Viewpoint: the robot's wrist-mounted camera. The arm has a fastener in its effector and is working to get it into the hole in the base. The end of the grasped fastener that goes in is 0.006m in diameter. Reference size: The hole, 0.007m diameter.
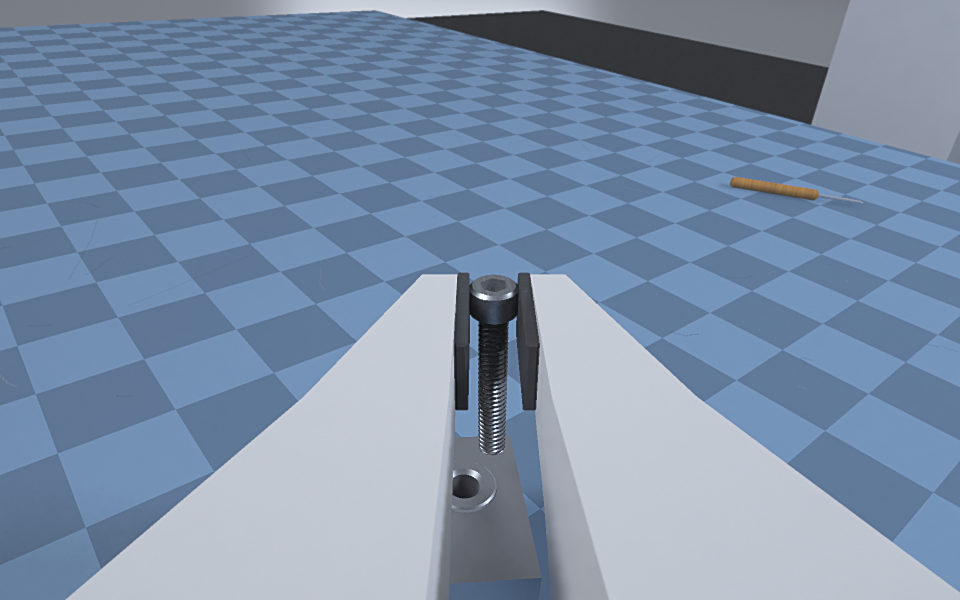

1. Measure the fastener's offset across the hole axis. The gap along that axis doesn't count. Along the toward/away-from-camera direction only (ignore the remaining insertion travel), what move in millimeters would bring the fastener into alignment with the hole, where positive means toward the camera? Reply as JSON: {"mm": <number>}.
{"mm": 3.0}
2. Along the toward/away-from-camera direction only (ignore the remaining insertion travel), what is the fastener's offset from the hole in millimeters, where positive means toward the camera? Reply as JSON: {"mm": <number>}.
{"mm": -3.0}
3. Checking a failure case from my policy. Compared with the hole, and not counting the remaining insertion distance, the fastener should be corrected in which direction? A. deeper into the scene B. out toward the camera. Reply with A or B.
B
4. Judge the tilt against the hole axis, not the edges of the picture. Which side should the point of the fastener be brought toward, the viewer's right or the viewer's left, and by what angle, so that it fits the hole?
The viewer's left, 3°
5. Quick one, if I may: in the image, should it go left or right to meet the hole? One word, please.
left
